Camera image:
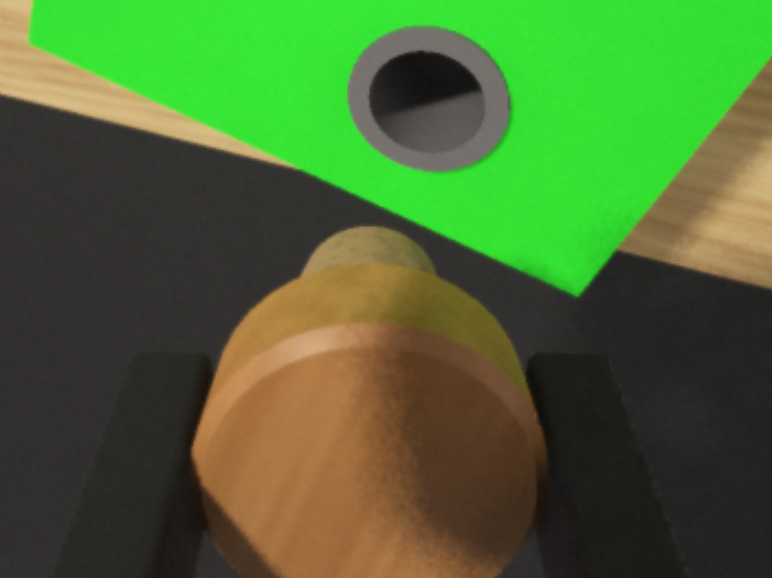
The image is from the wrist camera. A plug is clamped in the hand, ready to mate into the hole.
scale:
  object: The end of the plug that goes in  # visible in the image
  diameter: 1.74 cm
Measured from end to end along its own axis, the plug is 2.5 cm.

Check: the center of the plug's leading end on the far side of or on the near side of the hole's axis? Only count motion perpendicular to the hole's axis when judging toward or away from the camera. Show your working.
Leading end at [369, 288], hole at [426, 104]
Gap along the axis ≈ 39.6 mm
Pushed straight in, it lands at [428, 98]
Its miss has a component of 5.6 px to the near side
Scale that way ≈ 5.58 px/mm
Offset = 5.6 / 5.58 = 1.0 mm
So: Near side
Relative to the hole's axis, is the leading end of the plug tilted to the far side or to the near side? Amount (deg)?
Far side, 17°
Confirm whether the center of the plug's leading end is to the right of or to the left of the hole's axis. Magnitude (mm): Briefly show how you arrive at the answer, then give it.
Leading end at [369, 288], hole at [426, 104]
Gap along the axis ≈ 39.6 mm
Pushed straight in, it lands at [428, 98]
Its miss has a component of 0.6 px right
Scale that way ≈ 6.54 px/mm
Offset = 0.6 / 6.54 = 0.1 mm
So: Right, 0.1 mm
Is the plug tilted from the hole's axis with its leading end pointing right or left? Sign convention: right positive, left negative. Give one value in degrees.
-9
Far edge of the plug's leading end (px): [354, 345]
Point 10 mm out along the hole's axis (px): [415, 139]
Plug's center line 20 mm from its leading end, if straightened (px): [309, 480]
